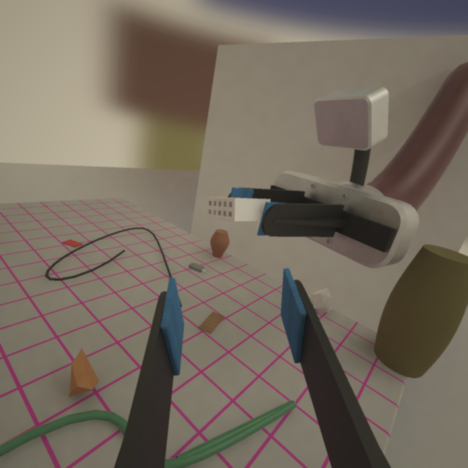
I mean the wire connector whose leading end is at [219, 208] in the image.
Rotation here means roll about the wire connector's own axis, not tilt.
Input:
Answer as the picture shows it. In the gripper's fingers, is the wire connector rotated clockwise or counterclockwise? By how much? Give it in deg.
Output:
counterclockwise, 15°
